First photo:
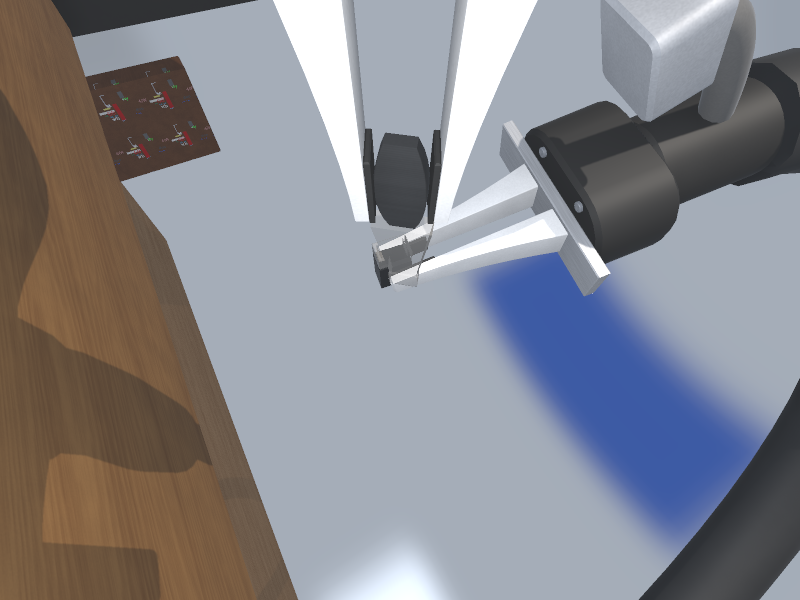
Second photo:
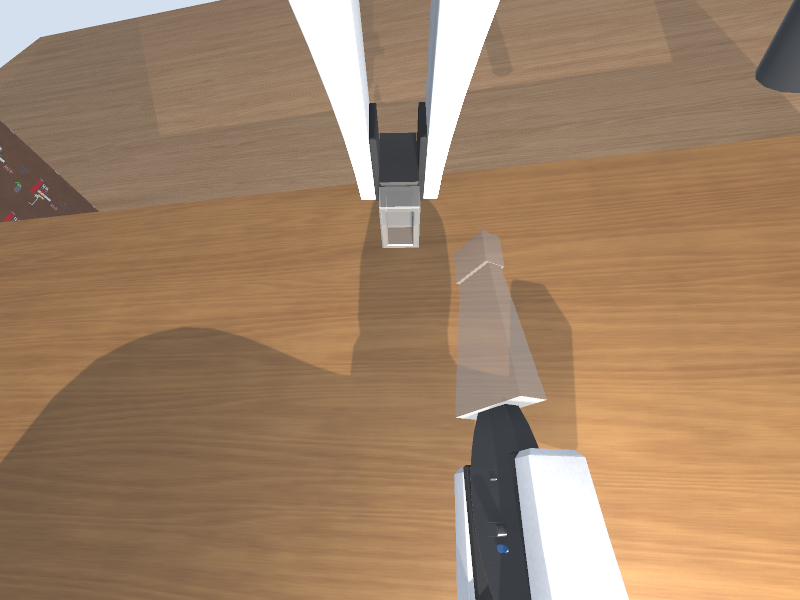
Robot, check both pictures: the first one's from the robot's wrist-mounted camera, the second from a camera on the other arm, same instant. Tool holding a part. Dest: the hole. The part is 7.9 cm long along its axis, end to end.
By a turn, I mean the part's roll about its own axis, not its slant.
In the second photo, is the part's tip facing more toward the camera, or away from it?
Away
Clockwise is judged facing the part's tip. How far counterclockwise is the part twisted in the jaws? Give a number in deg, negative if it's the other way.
9
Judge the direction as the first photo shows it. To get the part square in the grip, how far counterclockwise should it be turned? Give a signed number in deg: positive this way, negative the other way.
9
